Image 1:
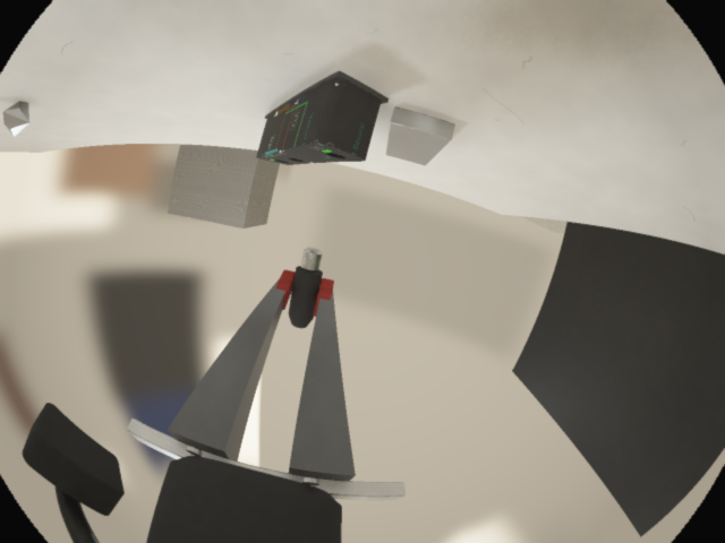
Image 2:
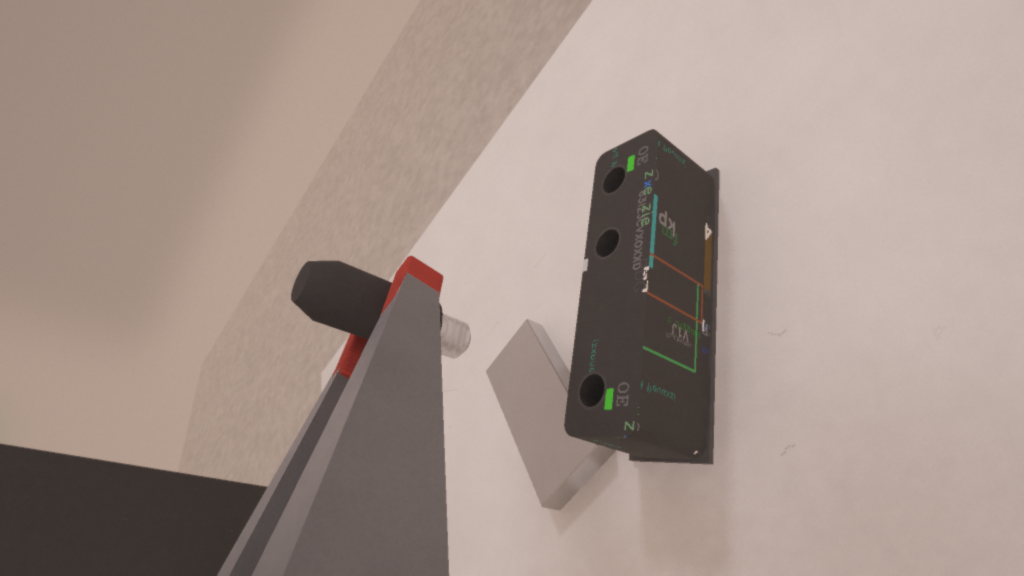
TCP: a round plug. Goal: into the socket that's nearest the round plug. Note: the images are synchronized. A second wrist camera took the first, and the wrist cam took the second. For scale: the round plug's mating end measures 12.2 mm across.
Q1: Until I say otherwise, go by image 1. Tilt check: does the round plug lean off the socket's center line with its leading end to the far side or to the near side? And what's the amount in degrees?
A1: 0.0°

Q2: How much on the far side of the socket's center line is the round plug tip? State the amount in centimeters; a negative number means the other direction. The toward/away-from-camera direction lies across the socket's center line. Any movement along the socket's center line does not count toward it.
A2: 0.0
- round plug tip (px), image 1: (313, 249)
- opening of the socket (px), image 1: (336, 155)
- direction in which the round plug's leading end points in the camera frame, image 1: [0.24, -0.94, -0.23]
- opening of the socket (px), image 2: (591, 390)
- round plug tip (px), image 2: (462, 341)
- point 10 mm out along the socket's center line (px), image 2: (573, 383)
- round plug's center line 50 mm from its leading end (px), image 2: (313, 285)
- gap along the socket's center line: 6.0 cm
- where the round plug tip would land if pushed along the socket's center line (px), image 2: (591, 390)
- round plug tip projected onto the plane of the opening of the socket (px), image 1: (336, 155)
